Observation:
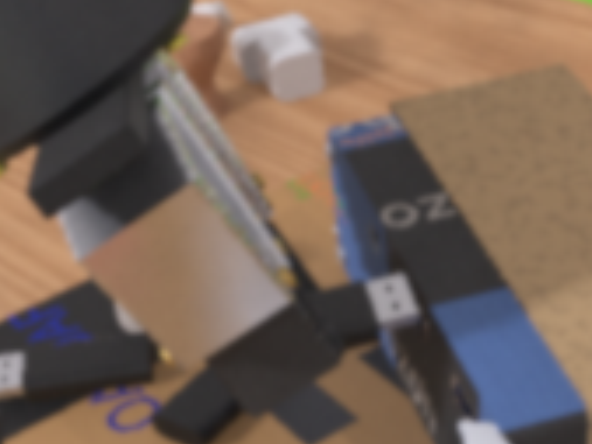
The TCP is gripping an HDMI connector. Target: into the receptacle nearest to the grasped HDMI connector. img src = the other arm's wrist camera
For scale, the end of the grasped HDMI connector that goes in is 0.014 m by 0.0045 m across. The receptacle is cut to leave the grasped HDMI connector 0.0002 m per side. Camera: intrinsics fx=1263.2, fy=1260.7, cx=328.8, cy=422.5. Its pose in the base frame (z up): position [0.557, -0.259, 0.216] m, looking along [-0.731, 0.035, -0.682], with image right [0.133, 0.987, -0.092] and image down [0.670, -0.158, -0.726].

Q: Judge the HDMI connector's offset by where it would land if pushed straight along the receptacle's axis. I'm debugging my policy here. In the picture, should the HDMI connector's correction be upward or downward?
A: Downward

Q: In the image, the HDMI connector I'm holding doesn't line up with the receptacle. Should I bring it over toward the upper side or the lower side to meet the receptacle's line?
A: lower

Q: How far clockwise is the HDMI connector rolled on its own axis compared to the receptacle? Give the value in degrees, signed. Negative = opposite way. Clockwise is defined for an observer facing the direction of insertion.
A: +2

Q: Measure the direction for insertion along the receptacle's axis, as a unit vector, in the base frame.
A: [-0.14, 0.99, 0.00]

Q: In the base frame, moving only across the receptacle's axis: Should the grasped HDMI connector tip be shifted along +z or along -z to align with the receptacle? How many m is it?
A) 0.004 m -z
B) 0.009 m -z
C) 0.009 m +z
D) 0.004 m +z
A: B

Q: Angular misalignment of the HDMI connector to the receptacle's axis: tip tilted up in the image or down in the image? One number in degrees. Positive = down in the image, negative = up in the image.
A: 0

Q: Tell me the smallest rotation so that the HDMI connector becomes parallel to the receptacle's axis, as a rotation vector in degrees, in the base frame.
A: [-4, -1, 5]

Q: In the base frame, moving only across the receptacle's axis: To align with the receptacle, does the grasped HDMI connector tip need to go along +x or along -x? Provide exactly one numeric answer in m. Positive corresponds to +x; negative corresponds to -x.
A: -0.005

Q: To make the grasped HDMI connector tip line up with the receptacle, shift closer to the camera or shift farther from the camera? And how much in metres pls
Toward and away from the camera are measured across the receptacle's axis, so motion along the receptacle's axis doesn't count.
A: Unclear from this view: somewhere between 0.004 m closer and 0.012 m farther. A closer look or another angle would help.
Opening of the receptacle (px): (416, 316)
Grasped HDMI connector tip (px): (412, 300)
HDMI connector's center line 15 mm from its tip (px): (346, 316)
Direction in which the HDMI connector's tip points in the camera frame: [0.97, -0.24, 0.02]
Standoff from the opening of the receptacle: 0.002 m
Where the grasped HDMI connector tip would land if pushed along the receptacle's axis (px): (421, 297)
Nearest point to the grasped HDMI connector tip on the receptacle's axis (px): (407, 319)
